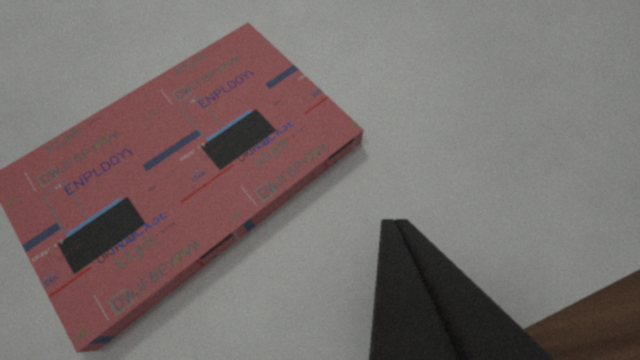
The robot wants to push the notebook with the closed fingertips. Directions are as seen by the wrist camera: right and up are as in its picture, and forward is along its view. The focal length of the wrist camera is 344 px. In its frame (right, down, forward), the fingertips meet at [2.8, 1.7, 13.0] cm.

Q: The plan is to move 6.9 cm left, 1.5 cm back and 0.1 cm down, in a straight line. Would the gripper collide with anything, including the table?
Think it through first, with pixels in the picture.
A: Path of the gripper's tip: [393, 225] to [195, 233]
Height above the table: 0.6 cm to 2.1 cm
Nothing is in the way.
Answer: No

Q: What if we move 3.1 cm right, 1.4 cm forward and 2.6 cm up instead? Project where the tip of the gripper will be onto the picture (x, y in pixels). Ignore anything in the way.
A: [460, 158]

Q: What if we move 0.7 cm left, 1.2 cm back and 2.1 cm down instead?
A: [380, 292]

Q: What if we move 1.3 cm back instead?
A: [401, 230]

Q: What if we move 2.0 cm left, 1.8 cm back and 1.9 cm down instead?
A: [344, 290]
